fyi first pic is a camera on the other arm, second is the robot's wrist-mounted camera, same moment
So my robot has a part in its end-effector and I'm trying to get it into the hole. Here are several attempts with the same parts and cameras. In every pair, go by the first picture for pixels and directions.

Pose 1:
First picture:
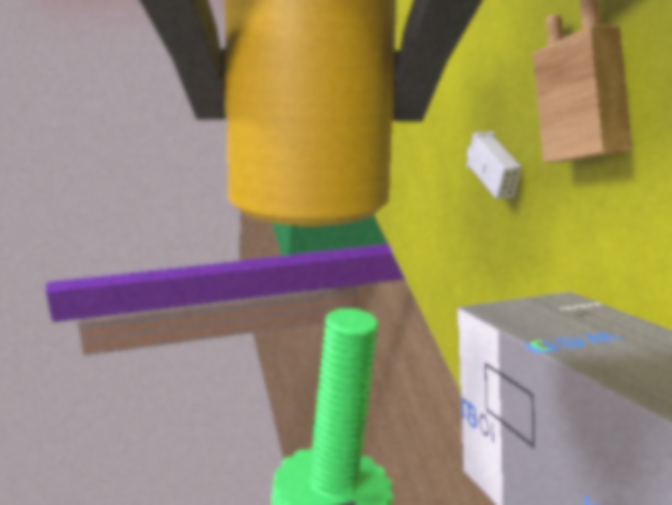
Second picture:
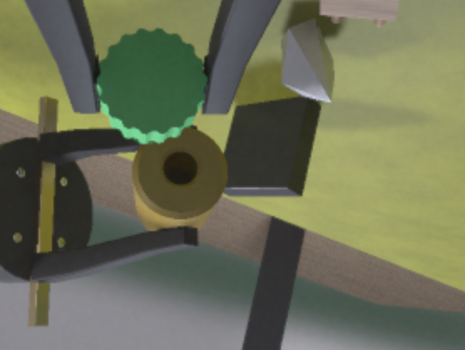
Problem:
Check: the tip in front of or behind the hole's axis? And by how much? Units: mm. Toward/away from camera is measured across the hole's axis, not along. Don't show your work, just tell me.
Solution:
13.4 mm in front
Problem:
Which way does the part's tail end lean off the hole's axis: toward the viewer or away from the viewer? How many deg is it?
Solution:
2° away
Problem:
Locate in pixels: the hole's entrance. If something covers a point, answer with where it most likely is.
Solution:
[314, 205]
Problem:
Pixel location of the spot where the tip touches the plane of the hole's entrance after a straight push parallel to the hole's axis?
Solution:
[354, 222]
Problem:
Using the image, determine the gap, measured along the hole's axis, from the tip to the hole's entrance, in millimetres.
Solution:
22.6

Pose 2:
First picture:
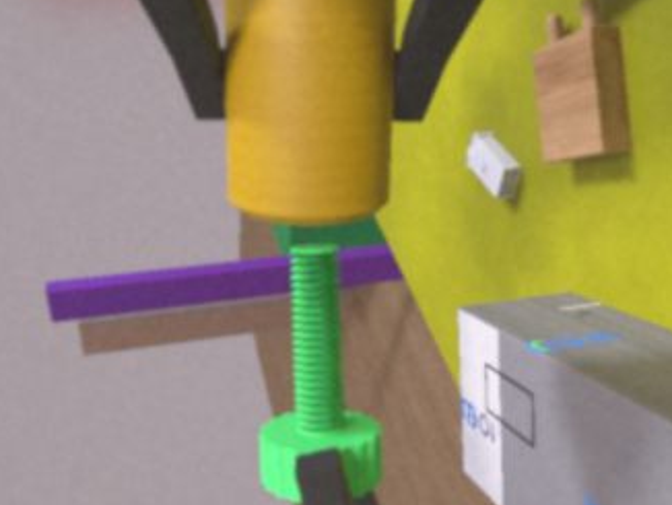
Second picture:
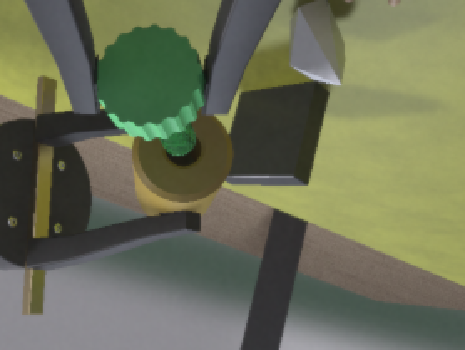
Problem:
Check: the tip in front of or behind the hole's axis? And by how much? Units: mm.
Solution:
1.9 mm in front
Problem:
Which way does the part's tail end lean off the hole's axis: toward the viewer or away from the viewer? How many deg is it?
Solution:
12° toward
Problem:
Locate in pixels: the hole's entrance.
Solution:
[314, 205]
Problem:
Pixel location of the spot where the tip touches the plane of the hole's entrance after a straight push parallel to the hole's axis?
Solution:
[315, 207]
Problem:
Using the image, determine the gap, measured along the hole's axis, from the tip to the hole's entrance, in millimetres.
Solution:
9.4
